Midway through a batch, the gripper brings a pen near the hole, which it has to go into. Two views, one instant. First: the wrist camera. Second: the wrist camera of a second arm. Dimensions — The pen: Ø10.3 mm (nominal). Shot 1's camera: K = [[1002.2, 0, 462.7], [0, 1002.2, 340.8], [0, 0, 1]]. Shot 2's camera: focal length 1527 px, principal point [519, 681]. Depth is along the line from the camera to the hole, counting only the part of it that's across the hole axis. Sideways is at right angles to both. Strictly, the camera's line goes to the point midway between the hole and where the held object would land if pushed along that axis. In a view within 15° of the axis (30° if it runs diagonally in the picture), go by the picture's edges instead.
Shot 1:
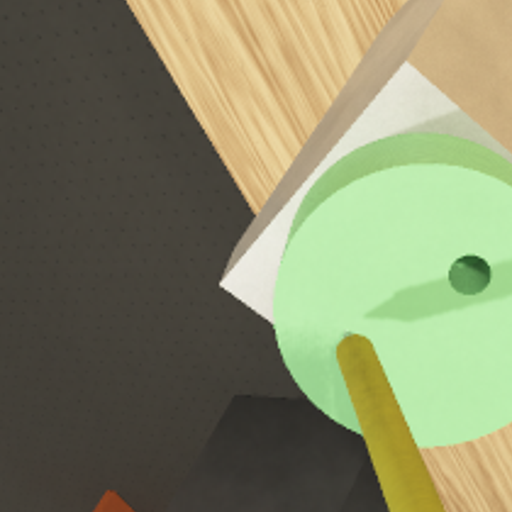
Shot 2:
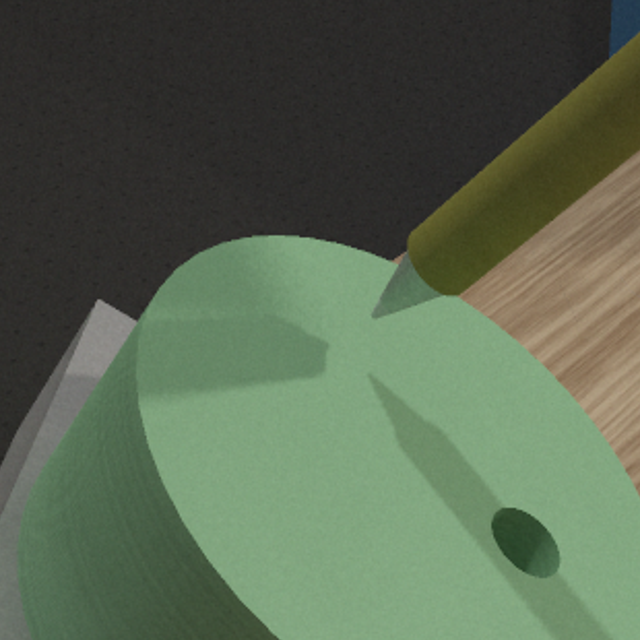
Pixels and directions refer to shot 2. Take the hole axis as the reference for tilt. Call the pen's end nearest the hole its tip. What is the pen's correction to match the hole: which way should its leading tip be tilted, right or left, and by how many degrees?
Right, 9 degrees
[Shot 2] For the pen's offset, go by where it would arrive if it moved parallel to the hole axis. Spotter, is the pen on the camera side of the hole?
No
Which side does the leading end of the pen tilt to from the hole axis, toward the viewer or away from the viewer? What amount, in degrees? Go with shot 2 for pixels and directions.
5° away
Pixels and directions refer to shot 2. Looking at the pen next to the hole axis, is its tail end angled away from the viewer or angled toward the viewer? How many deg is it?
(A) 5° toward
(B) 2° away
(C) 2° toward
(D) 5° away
A
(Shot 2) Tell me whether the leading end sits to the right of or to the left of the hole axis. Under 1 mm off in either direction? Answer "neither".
Left
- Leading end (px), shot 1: [347, 331]
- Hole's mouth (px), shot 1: [469, 275]
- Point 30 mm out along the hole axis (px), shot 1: [479, 315]
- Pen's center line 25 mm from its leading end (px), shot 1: [361, 368]
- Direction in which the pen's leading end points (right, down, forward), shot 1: [-0.25, -0.39, 0.89]
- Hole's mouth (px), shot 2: [526, 542]
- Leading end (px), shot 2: [373, 316]
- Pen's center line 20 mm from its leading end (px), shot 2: [465, 238]
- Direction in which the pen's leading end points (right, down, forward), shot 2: [-0.67, 0.35, 0.66]
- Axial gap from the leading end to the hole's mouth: 7.2 mm
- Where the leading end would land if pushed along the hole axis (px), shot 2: [347, 349]
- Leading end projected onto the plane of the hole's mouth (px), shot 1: [347, 321]
